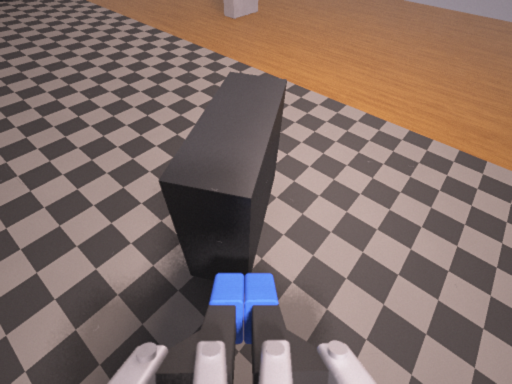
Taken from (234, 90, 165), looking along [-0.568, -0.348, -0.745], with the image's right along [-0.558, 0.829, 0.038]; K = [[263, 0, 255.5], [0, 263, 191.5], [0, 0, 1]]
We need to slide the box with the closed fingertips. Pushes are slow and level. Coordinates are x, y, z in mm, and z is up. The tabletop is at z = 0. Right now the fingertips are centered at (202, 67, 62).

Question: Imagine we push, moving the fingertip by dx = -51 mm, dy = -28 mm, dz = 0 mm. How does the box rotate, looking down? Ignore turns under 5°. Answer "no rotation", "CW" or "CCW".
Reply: CCW
